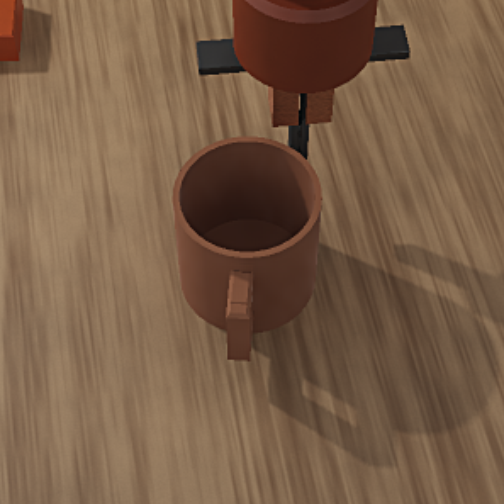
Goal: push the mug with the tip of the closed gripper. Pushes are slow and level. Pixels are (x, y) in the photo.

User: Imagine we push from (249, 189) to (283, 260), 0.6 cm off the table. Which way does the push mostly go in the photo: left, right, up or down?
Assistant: down

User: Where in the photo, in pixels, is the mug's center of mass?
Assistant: (246, 251)

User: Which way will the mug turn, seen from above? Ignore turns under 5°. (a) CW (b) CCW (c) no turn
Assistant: a
